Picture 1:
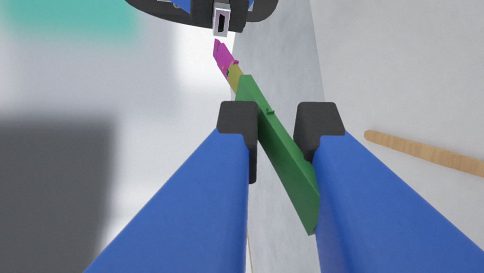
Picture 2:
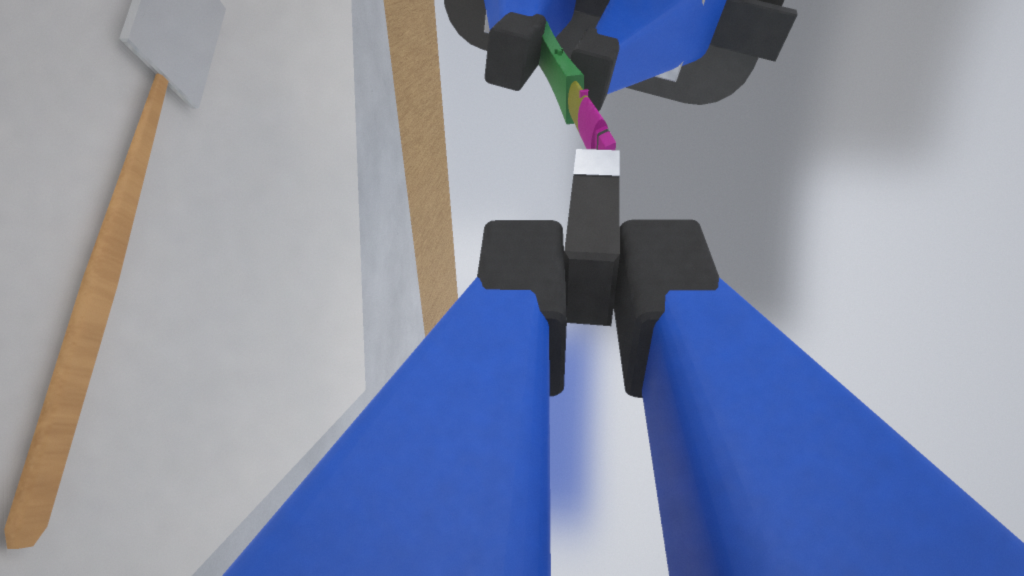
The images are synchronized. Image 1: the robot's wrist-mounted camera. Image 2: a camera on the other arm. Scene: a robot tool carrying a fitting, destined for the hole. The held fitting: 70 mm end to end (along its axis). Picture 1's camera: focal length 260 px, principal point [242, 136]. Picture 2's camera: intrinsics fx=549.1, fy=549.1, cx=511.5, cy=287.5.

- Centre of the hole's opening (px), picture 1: [221, 23]
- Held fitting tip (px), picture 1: [215, 47]
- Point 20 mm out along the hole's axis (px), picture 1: [223, 46]
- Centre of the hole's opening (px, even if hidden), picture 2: [595, 182]
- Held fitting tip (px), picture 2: [609, 161]
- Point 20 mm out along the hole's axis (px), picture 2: [598, 122]
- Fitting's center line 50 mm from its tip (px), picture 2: [553, 62]
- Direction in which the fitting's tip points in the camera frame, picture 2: [0.13, 0.64, -0.76]
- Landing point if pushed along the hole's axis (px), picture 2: [608, 204]
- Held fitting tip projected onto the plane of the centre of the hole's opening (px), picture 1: [215, 32]
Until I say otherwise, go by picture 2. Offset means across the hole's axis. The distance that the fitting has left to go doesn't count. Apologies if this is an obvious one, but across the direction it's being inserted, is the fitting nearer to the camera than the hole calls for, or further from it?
further
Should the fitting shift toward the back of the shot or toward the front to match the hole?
Toward the front
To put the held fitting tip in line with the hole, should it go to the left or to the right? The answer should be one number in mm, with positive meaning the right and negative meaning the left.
-2.0
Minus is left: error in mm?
2.0 mm
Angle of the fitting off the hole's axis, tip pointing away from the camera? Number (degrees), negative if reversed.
-0.2
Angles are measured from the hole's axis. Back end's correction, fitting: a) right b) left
a
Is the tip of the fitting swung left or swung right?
It's swung right.
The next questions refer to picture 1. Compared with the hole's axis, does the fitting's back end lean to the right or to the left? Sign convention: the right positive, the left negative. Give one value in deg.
15.3
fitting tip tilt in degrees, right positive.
-15.3
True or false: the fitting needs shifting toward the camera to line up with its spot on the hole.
True
